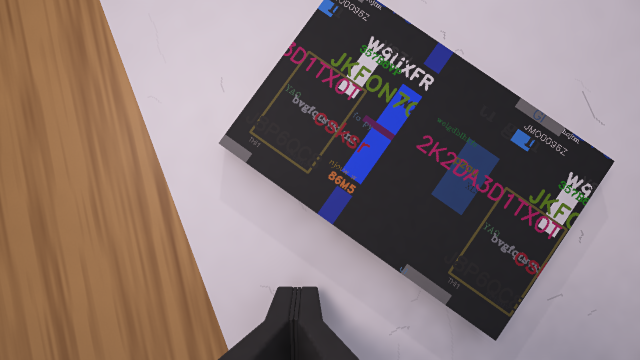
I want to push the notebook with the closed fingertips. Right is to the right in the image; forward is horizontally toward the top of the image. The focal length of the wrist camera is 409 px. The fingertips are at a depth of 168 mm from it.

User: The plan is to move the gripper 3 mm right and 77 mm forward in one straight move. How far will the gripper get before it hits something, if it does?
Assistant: About 30 mm

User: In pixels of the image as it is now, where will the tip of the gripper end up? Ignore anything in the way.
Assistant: (305, 124)

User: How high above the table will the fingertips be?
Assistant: 5 mm

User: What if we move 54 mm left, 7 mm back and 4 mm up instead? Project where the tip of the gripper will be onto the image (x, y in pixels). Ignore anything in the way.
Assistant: (161, 331)
